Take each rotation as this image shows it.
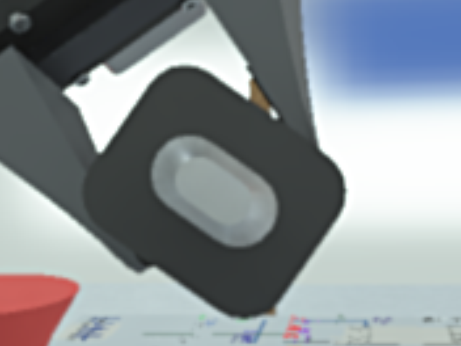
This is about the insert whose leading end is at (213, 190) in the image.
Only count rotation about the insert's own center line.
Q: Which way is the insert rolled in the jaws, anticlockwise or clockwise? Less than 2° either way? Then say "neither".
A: anticlockwise

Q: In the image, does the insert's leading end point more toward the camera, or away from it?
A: toward

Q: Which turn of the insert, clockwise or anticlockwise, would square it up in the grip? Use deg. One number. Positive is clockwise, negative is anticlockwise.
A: 21
